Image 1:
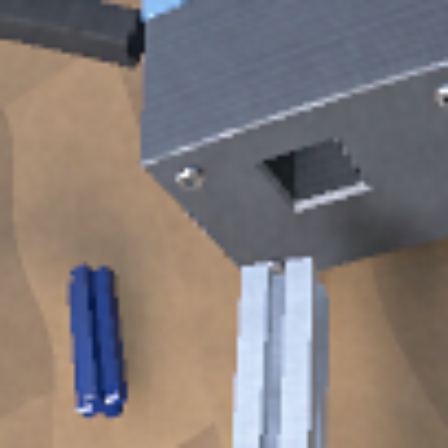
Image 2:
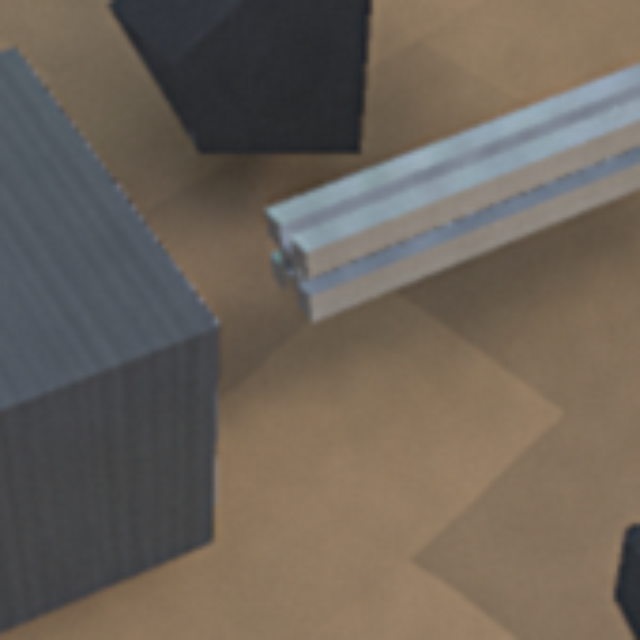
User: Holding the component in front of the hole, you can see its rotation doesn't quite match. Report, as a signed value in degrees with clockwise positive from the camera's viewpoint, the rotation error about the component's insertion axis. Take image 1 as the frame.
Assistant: +10 degrees

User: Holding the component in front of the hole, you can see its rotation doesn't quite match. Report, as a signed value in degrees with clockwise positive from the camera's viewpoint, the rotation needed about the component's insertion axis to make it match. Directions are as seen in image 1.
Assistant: -10 degrees

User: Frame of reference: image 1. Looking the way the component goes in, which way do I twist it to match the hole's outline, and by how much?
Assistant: Counterclockwise, 10°

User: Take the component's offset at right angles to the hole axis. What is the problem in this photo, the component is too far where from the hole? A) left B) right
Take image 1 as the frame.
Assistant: A

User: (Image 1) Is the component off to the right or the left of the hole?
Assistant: It's off to the left.

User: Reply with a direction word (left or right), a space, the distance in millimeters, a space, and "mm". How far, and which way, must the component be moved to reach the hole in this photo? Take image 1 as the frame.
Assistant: right 5 mm

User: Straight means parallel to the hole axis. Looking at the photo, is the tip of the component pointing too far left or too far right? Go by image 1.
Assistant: It's pointing too far right.

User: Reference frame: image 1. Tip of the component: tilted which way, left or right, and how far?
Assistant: 3° to the right

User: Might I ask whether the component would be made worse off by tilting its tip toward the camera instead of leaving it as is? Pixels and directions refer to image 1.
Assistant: No

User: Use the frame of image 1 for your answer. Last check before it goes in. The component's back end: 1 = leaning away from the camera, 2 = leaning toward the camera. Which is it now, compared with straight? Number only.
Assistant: 2

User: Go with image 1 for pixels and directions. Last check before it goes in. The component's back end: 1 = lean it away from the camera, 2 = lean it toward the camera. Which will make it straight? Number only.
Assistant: 1

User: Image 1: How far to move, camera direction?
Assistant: 2 mm toward the camera.

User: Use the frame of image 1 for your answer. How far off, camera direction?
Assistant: 2 mm too far from the camera.

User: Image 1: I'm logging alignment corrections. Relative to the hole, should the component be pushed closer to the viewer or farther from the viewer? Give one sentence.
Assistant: It should be pushed closer to the viewer.
